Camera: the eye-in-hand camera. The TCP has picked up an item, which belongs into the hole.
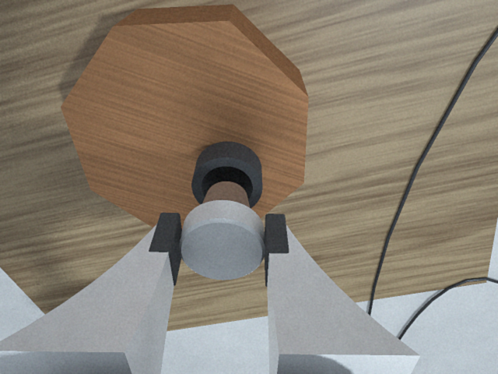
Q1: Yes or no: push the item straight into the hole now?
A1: Yes. It's lined up and straight, so push it straight in.

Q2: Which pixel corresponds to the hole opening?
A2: [227, 188]

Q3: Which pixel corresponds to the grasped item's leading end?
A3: [226, 198]

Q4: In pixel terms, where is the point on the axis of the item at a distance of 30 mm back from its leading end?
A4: [221, 252]

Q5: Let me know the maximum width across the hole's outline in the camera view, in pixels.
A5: 51 px

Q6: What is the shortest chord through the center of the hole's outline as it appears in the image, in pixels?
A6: 42 px

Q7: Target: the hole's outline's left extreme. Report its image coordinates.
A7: [201, 185]

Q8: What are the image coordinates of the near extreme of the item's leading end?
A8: [228, 181]

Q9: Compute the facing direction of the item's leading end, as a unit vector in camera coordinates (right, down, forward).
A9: [0.01, -0.58, 0.81]

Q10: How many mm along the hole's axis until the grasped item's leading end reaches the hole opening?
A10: 7 mm

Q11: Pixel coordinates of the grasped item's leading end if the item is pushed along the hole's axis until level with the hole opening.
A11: [227, 187]

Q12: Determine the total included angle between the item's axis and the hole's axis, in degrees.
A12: 0°
